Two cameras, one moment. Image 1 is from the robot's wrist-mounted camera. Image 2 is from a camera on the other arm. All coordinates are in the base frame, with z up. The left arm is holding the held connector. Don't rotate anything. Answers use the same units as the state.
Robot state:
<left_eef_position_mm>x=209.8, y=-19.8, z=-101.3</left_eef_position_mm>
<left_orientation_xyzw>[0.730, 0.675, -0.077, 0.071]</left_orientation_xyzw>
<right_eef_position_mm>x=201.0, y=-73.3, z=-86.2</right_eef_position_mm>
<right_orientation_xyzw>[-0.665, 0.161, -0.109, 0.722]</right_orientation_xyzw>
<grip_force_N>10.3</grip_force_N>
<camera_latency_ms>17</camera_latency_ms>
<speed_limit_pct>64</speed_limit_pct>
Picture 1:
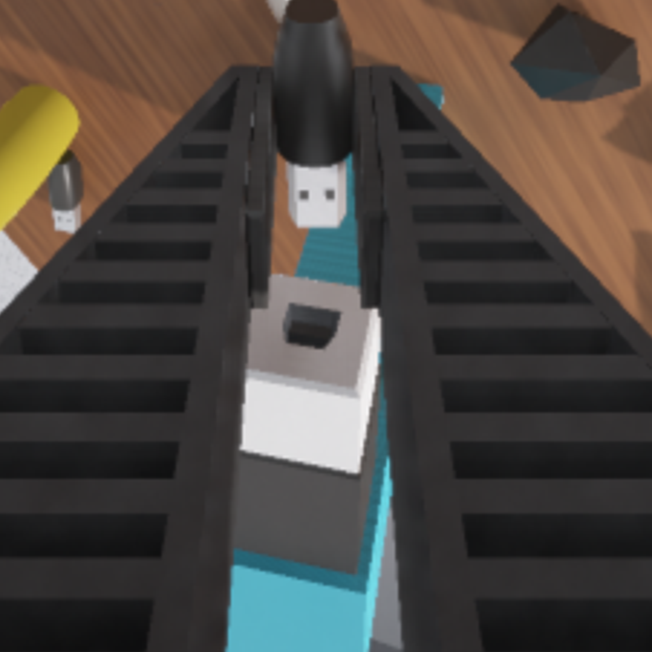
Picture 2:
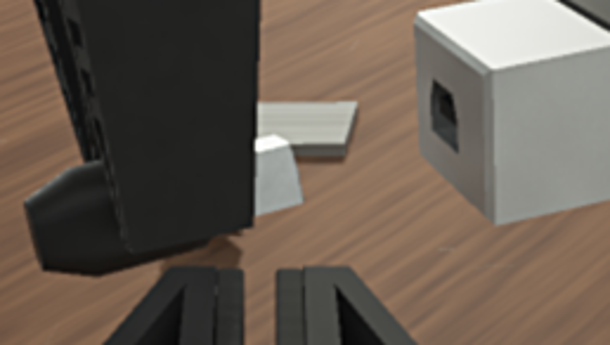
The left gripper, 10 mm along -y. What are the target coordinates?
x=209.8, y=-29.8, z=-101.3
